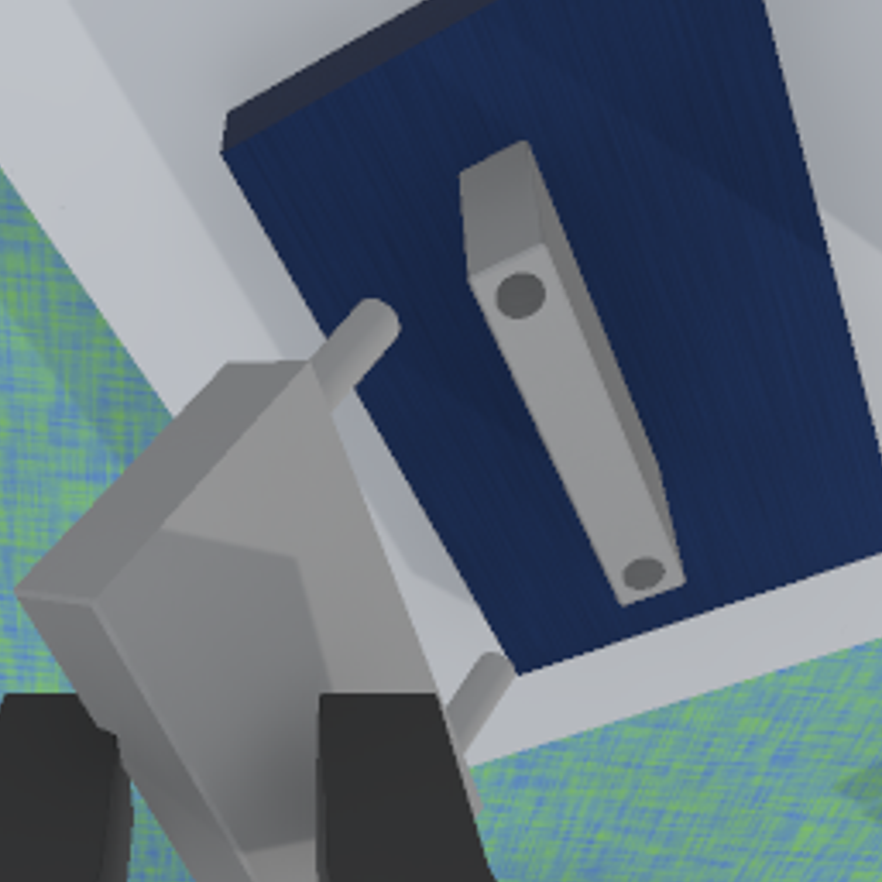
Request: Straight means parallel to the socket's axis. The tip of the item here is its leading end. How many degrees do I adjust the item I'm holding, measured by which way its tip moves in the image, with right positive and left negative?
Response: -30°

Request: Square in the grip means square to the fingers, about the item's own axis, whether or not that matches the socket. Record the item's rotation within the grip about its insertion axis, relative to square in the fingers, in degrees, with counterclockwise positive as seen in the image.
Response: +25°

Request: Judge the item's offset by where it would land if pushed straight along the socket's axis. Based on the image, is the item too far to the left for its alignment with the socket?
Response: Yes

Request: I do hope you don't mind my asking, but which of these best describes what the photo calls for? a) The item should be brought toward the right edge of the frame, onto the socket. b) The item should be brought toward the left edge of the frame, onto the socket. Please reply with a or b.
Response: a

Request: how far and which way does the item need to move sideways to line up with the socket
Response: 16 mm right

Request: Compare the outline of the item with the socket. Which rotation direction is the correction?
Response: Counterclockwise

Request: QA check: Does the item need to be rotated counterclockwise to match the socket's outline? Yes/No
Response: Yes

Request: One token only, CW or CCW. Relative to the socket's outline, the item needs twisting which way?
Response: CCW

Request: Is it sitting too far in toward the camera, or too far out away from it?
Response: Too far in toward the camera

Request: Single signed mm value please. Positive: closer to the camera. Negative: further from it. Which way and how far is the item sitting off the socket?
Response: 13

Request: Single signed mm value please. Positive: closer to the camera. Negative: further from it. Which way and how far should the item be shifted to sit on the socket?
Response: -13
